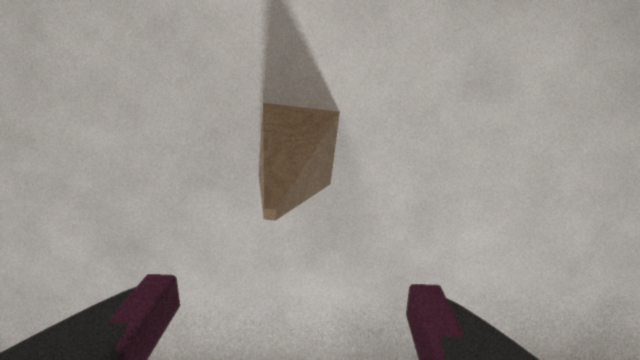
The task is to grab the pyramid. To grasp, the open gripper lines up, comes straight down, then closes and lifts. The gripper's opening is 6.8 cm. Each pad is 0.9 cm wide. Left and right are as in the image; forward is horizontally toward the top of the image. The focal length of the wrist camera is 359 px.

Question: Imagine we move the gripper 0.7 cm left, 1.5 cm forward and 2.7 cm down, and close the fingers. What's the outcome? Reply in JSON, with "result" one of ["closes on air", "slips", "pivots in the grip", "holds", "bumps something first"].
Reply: {"result": "holds"}

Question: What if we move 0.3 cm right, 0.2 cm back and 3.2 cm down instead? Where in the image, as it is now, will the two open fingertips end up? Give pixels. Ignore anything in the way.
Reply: (221, 243) and (398, 249)

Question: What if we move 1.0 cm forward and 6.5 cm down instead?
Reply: (233, 185) and (381, 190)
